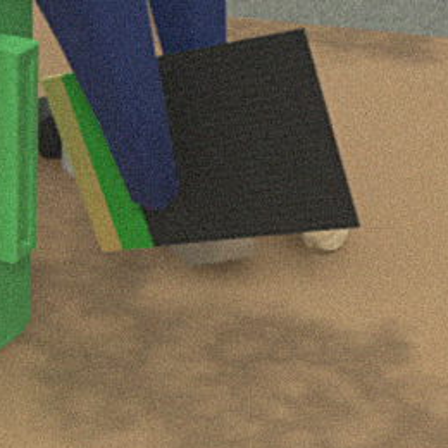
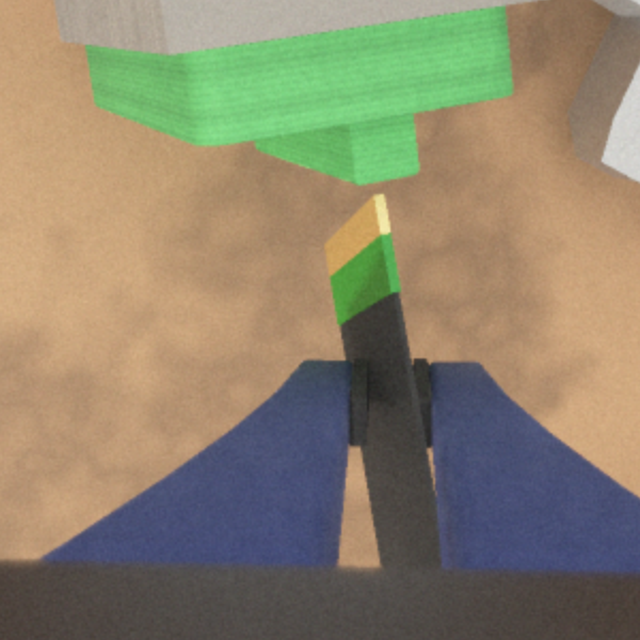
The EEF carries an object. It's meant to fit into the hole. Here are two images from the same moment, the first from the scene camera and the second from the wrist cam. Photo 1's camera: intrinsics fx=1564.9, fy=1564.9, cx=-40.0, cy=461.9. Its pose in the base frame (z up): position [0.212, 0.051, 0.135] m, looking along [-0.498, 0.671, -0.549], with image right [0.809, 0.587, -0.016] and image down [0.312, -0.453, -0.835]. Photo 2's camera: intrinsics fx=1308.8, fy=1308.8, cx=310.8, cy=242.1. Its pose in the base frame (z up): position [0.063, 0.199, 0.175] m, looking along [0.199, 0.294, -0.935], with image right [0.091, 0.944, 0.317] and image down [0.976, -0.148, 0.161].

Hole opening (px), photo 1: (27, 156)
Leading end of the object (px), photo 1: (73, 166)
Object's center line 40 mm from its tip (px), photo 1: (299, 134)
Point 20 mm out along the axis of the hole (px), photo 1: (140, 182)
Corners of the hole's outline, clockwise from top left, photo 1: (24, 63), (32, 59), (30, 242), (23, 247)
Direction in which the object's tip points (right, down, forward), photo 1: [-0.73, -0.02, 0.68]
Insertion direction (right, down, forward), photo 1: [-0.83, -0.29, 0.47]
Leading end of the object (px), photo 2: (351, 222)
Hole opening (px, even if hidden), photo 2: (329, 162)
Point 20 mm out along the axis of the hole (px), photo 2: (351, 336)
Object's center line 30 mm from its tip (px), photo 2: (398, 491)
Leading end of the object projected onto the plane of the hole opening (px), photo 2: (343, 158)
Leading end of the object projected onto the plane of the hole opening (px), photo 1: (34, 157)
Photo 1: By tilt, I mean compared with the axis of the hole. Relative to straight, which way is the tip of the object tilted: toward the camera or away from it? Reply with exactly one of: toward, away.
away
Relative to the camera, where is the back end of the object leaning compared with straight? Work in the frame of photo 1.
Toward the camera
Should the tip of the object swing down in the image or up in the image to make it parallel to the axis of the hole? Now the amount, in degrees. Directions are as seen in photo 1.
Up, 16.4 deg
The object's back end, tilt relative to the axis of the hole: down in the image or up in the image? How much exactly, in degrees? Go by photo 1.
Up, 16.4 deg
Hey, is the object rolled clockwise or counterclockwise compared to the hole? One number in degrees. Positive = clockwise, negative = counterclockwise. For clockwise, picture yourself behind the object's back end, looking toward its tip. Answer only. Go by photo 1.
-6.1
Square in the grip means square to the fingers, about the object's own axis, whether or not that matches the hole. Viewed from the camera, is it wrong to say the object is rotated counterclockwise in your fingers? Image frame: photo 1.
Yes
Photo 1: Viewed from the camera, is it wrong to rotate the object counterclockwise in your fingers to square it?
No
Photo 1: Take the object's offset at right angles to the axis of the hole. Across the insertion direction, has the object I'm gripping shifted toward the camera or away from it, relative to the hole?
It has shifted away from the camera.
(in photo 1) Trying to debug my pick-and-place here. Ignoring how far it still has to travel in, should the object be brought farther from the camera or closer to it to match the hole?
Closer
